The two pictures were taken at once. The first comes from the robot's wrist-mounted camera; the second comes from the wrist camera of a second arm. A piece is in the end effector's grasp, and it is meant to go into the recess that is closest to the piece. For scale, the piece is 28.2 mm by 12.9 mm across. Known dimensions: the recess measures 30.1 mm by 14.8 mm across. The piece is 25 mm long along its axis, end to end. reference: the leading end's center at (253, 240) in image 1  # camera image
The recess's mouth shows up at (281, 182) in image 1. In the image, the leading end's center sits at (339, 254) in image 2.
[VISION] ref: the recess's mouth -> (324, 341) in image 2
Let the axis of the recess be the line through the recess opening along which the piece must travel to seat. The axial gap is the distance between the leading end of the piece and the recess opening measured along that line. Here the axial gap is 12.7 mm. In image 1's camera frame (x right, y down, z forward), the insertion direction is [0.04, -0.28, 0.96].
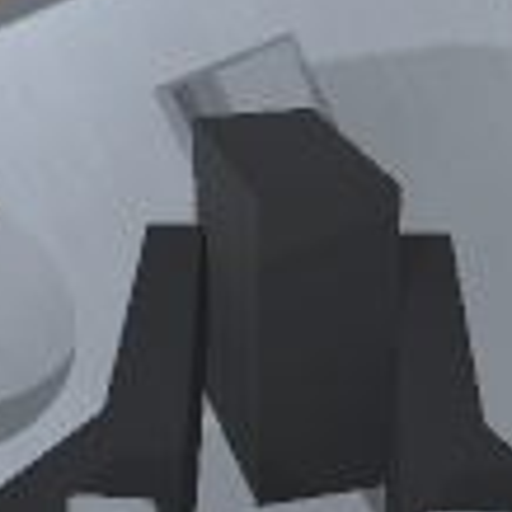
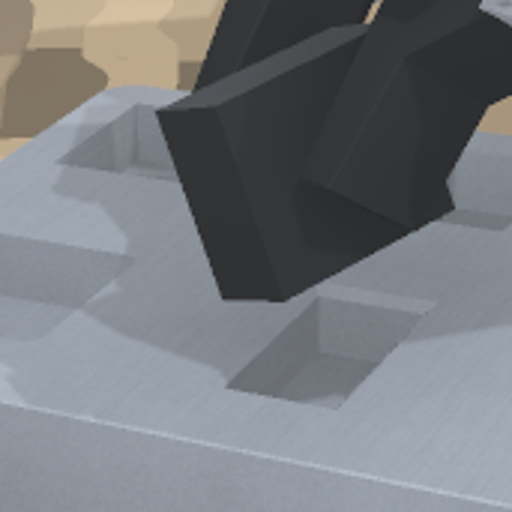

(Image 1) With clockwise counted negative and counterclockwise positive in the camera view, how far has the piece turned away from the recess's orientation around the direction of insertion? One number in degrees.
-26°
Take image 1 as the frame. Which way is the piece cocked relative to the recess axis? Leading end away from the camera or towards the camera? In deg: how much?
9° away
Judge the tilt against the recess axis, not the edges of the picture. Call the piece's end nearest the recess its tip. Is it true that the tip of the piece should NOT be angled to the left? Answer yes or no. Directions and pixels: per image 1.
yes
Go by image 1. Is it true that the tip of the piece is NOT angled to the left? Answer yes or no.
no
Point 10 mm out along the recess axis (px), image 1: (278, 225)
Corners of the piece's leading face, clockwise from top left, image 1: (193, 117), (312, 107), (310, 357), (195, 373)
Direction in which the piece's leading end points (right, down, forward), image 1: [-0.27, -0.15, 0.95]
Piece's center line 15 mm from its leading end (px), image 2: (300, 140)
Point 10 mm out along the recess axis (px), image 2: (323, 268)
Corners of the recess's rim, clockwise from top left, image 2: (218, 381), (318, 286), (424, 304), (330, 402)
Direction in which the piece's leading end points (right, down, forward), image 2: [0.34, 0.92, 0.20]
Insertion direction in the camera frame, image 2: [0.06, 0.92, 0.39]
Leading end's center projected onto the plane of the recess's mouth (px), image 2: (340, 347)
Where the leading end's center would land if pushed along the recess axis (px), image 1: (259, 184)
